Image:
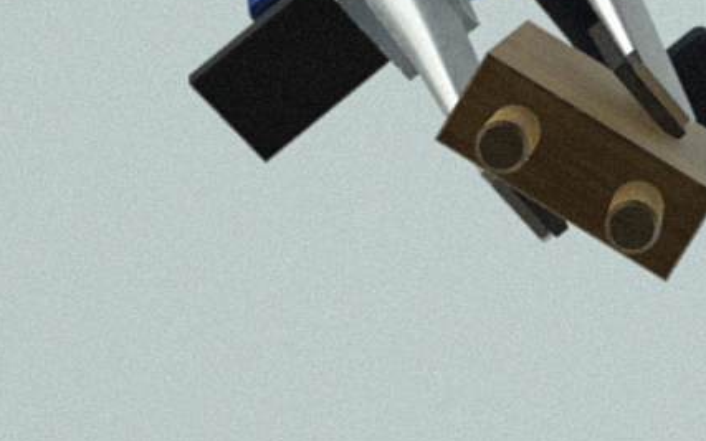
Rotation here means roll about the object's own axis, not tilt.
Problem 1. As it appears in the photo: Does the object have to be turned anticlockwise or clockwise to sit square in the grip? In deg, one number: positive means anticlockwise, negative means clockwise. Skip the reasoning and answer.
-19
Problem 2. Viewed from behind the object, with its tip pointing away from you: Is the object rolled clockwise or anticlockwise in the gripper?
clockwise
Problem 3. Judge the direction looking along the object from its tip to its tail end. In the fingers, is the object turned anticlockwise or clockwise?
anticlockwise
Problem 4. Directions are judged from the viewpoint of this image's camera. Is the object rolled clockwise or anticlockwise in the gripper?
anticlockwise
